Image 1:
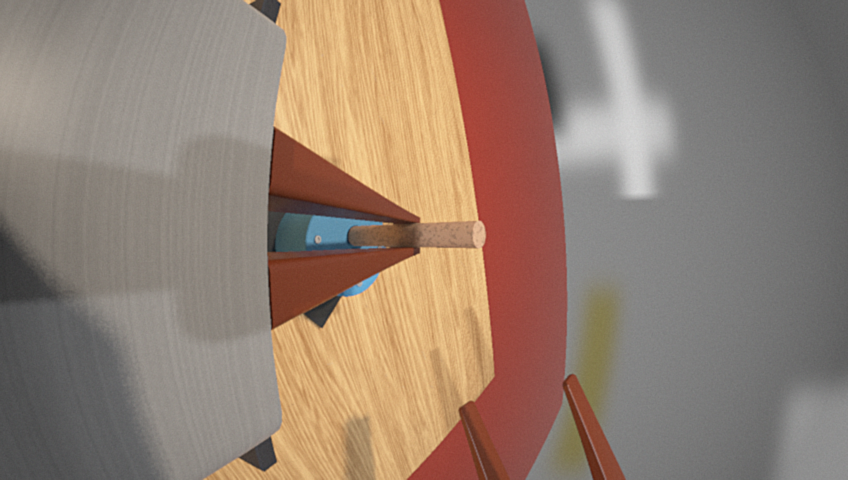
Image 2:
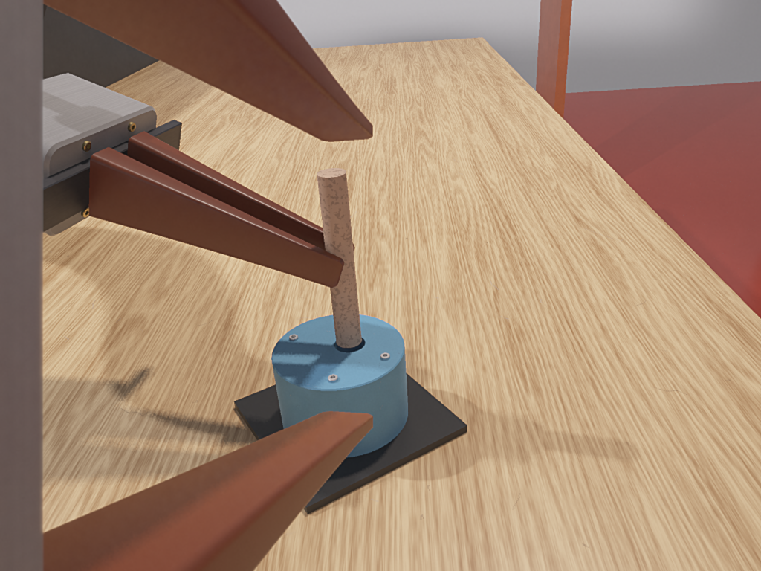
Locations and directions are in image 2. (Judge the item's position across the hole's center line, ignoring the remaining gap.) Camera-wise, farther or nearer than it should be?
Farther
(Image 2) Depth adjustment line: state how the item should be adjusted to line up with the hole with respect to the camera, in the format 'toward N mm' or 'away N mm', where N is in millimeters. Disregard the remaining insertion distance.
toward 1 mm
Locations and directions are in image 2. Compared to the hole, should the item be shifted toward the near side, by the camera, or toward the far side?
Toward the near side, 1 mm.
